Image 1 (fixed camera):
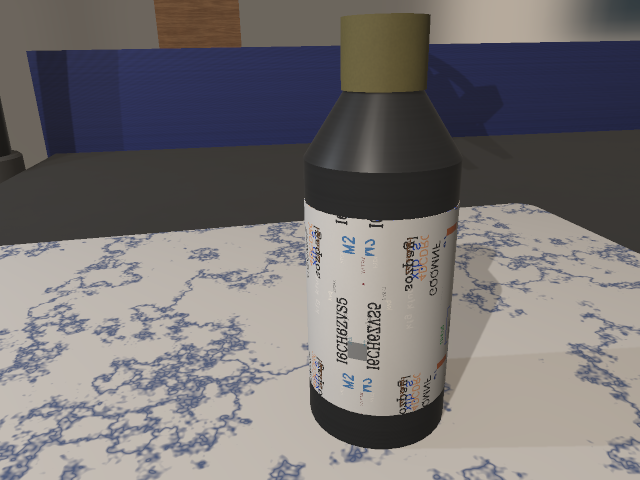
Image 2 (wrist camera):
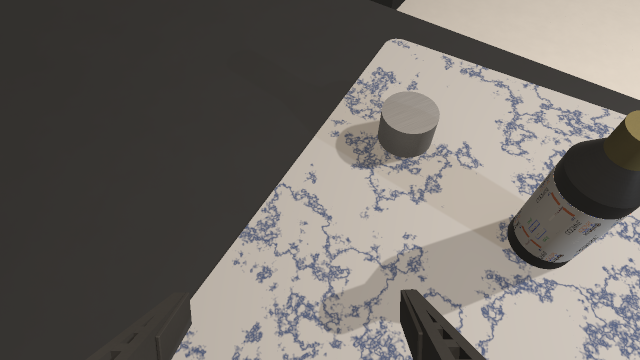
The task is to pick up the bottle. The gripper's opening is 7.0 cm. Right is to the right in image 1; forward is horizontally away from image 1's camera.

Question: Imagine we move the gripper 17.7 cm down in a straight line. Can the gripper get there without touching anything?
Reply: Yes
